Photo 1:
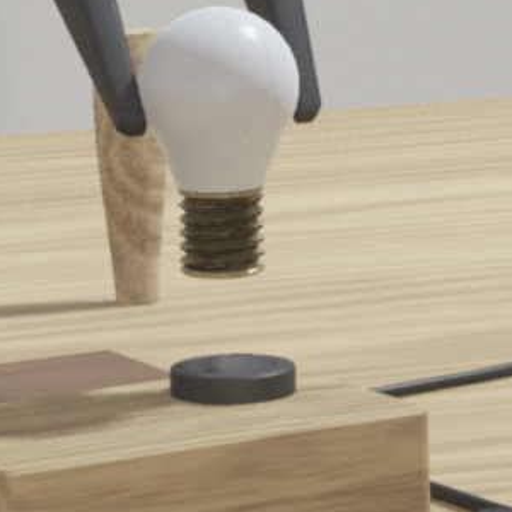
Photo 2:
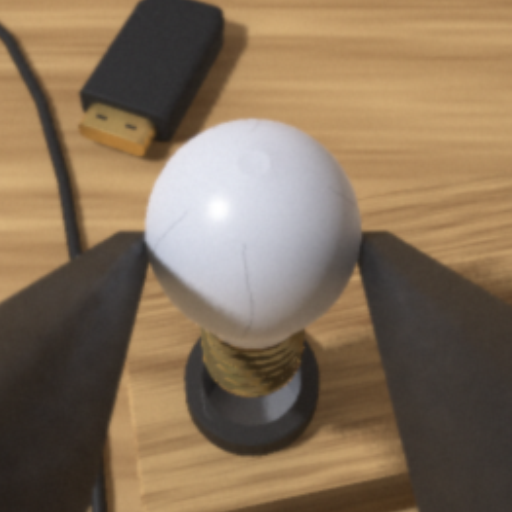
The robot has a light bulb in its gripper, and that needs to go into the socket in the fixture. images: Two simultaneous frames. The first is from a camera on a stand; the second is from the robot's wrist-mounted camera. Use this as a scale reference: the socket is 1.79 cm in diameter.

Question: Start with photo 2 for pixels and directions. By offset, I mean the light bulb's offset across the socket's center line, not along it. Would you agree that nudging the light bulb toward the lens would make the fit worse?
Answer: Yes

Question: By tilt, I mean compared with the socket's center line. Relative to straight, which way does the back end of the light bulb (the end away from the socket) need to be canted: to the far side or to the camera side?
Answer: Camera side

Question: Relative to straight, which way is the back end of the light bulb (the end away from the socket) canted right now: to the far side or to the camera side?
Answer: Far side

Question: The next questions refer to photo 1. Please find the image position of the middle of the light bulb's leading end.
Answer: (222, 271)

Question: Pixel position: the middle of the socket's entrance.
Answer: (232, 365)

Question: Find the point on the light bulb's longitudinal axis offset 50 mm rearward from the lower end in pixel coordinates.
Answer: (216, 14)

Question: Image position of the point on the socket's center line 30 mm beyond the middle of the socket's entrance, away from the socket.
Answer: (227, 212)

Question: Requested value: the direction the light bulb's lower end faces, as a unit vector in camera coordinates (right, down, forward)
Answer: [0.05, 0.97, 0.23]

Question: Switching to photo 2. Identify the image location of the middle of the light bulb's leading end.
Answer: (252, 350)

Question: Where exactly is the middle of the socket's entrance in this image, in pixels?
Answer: (251, 375)

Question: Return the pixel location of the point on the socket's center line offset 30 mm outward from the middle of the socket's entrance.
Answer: (251, 293)

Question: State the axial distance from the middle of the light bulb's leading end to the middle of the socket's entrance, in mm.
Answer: 18.0 mm

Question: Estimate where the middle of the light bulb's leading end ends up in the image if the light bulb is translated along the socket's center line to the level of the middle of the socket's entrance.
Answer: (252, 396)

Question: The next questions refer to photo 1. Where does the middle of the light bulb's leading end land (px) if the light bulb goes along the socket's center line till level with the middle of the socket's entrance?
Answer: (225, 361)

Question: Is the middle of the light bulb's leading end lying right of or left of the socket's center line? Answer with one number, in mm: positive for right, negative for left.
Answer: -1.4

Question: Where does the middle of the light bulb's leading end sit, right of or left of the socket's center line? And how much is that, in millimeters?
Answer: left, 1.4 mm

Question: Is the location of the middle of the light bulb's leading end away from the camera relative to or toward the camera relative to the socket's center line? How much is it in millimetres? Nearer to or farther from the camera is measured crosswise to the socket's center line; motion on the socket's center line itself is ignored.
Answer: away, 3.6 mm

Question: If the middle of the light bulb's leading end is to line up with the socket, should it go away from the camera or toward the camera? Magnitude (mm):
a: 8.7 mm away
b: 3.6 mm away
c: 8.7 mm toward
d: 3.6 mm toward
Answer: d
